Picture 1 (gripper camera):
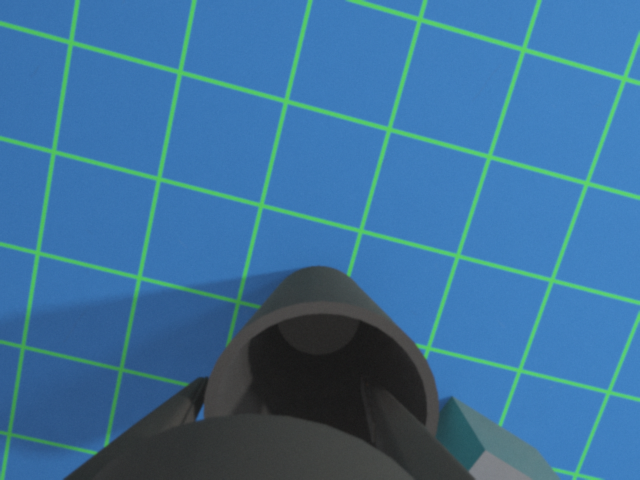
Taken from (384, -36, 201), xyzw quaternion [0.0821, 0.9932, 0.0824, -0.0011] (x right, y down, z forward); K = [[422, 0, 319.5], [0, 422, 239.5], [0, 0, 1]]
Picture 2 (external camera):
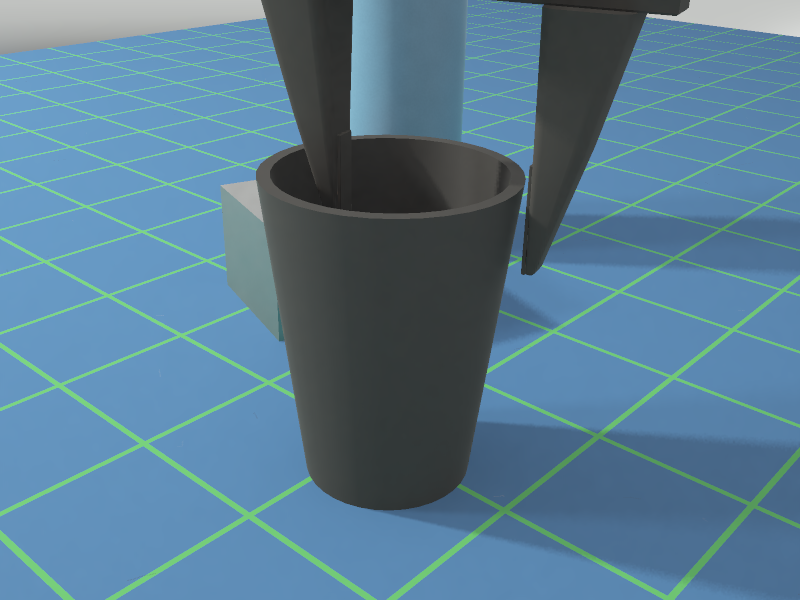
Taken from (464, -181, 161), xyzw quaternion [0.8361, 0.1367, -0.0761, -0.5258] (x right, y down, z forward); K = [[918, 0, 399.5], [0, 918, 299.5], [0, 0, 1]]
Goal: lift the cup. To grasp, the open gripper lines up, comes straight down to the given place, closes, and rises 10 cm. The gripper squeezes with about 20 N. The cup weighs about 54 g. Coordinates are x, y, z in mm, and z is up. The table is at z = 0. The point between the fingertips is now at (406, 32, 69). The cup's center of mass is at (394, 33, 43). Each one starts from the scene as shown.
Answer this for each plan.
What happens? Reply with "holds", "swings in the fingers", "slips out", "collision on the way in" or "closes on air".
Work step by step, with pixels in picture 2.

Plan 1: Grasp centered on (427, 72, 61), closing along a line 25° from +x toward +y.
Open fingertips: (454, 238) and (622, 232)
Their height above the table: 61 mm
Way in: a finger hits the cup at (456, 144).
Answer: collision on the way in

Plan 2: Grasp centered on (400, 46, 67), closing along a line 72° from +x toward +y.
Open fingertips: (371, 267) and (476, 212)
Their height above the table: 67 mm
Way in: clear.
The fingers overlap it by 22 mm from their tips.
Width at the pads: 4 mm
Once gripped, the pads press on it head-on.
Weight: about 54 g
Center of mass: (388, 331), 31 mm horizontally from the middle of where it's gripped
The pads can hold that.
Answer: holds
